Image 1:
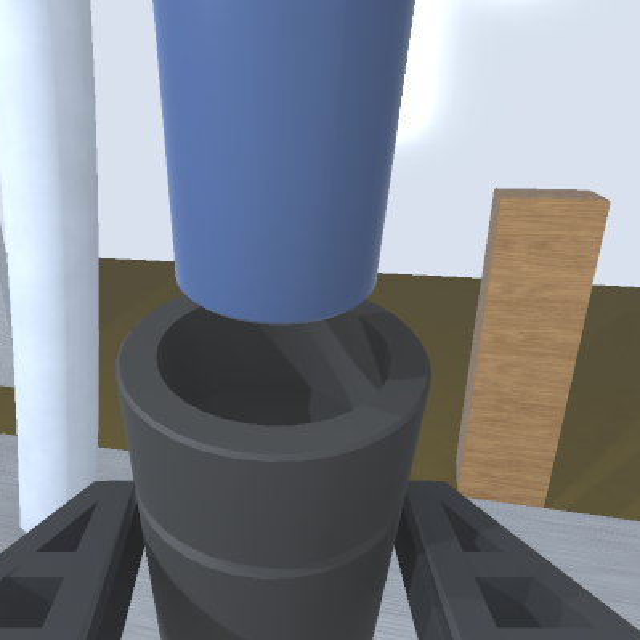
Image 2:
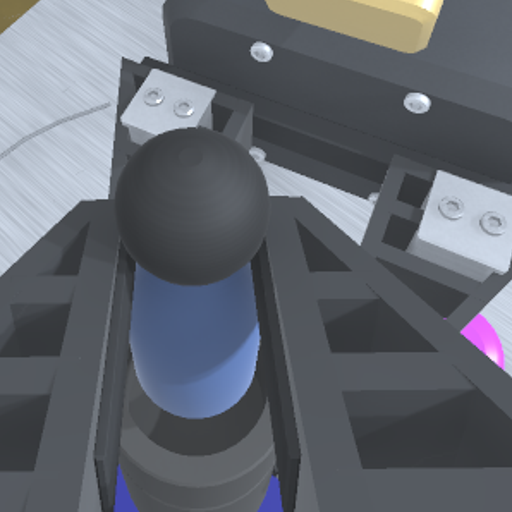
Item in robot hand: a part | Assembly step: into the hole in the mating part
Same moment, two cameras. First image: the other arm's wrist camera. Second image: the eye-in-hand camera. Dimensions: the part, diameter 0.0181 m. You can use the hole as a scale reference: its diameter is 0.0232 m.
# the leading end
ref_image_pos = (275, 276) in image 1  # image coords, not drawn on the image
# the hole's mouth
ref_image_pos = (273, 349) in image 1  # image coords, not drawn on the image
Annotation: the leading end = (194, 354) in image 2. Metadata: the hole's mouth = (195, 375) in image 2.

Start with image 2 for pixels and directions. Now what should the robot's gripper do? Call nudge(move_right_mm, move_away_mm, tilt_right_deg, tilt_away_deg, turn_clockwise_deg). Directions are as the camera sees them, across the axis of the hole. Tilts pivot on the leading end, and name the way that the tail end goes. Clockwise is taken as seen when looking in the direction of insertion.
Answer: nudge(0.0, 0.0, 0, 0, 0)
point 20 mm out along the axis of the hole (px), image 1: (279, 139)
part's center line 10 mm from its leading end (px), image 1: (279, 164)
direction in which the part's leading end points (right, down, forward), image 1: [-0.02, 0.80, 0.60]
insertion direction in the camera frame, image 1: [-0.02, 0.80, 0.60]
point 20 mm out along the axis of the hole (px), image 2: (194, 319)
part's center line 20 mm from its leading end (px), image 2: (193, 291)
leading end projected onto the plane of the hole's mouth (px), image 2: (195, 375)
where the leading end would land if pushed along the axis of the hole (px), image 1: (273, 349)
